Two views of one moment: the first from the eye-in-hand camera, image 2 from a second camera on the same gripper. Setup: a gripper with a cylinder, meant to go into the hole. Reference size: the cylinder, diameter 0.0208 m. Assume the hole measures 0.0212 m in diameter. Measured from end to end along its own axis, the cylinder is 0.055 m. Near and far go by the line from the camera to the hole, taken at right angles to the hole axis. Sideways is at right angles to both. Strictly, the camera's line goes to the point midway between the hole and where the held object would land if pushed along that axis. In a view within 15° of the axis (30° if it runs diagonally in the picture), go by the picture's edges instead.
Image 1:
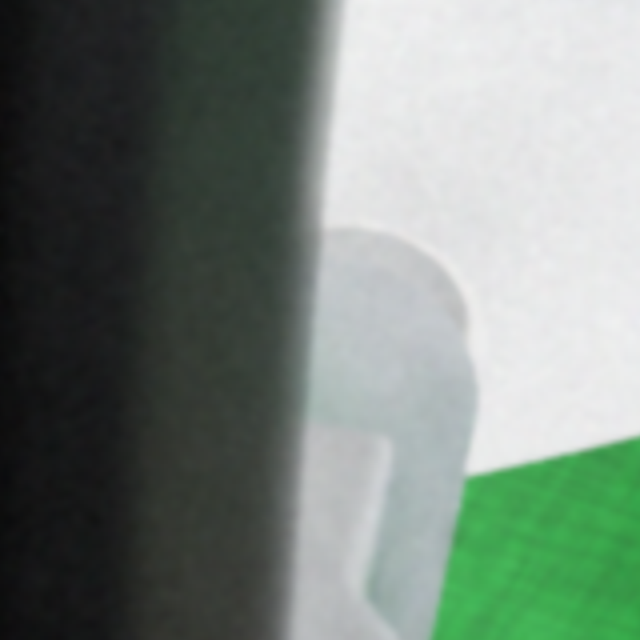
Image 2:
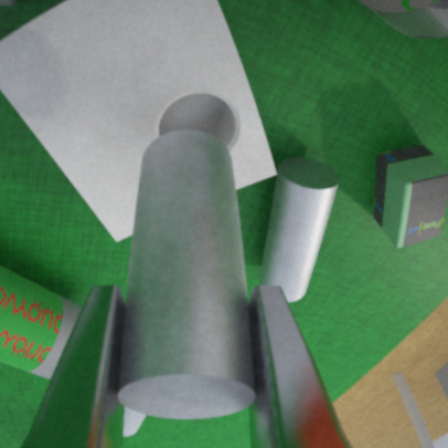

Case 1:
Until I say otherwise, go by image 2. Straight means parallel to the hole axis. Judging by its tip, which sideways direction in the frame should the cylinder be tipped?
Left
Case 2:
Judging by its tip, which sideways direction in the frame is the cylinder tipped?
Right
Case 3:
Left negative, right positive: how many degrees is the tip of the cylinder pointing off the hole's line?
13°
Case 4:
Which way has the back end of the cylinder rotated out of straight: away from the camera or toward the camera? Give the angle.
Away from the camera, 4°
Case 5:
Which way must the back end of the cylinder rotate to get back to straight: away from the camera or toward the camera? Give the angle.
Toward the camera, 4°
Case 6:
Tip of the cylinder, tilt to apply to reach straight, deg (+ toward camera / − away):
-4°
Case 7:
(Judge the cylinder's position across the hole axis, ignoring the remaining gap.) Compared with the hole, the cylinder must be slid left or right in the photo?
Right
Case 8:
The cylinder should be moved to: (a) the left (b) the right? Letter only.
b
